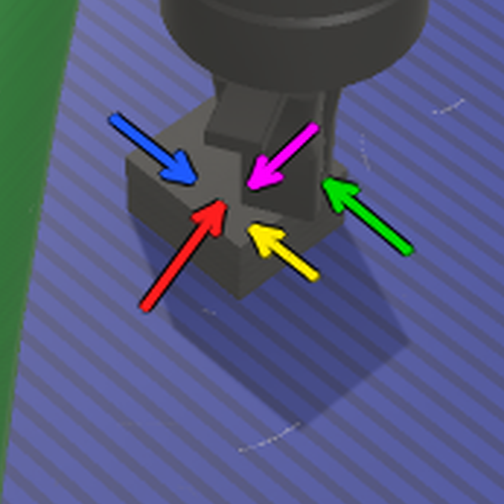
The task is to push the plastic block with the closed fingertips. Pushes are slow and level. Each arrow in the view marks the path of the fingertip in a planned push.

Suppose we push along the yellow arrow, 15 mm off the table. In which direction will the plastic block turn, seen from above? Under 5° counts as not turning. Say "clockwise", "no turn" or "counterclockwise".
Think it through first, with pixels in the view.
The push goes from [313, 276] to [254, 229].
In the view, it goes mostly left.
The center of mass is at [235, 190]. Projected to the push's height, it's at [236, 186].
The push's line passes below the center of mass.
Pushing left, below the center of mass, turns it clockwise.
Answer: clockwise
